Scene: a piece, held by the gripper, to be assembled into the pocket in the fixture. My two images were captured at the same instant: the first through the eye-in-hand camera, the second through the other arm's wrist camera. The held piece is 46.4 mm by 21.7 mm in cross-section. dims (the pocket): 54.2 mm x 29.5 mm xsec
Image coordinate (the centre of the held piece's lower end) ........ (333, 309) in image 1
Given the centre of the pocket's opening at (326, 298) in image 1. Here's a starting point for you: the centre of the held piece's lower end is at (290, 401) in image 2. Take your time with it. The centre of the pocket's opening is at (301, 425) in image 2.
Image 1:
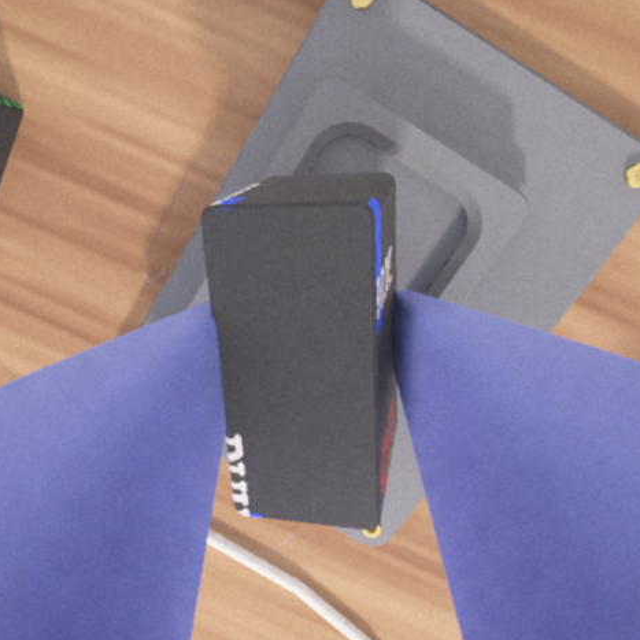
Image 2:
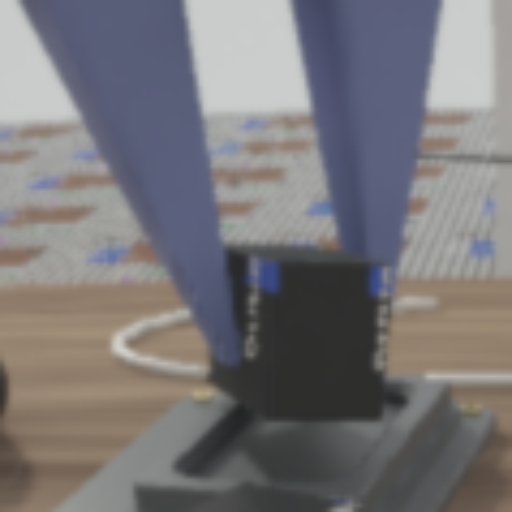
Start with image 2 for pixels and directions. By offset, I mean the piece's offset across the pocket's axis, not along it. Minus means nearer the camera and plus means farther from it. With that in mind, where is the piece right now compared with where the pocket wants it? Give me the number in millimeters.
+1 mm
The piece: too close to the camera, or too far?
Too far
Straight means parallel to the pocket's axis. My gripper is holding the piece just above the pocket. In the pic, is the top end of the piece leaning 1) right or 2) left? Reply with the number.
1
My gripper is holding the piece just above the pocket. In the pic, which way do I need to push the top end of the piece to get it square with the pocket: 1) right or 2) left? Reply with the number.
2
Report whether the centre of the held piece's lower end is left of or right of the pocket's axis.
Left
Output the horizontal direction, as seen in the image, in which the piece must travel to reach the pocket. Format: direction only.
right
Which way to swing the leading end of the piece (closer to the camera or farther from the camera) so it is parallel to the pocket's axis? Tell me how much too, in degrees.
10° farther
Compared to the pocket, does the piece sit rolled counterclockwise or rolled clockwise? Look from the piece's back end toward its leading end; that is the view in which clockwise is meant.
Counterclockwise
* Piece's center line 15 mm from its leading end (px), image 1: (315, 343)
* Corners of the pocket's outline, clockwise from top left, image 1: (338, 120), (483, 214), (315, 455), (185, 374)
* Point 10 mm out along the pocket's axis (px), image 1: (322, 310)
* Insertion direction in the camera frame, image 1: [0.11, -0.21, 0.97]
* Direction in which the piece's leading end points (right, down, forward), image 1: [0.25, -0.34, 0.91]
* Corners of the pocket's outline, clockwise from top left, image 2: (173, 473), (273, 377), (415, 384), (334, 482)
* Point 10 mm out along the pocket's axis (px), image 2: (298, 374)
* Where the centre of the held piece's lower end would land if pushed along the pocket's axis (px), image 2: (291, 425)
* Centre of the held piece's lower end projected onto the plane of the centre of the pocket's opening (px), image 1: (334, 304)
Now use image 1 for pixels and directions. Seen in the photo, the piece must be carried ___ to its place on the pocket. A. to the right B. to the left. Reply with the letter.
B
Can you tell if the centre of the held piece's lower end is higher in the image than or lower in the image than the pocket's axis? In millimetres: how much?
1 mm lower
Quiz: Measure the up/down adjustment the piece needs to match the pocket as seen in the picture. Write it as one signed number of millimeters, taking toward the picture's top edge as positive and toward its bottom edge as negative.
+1 mm
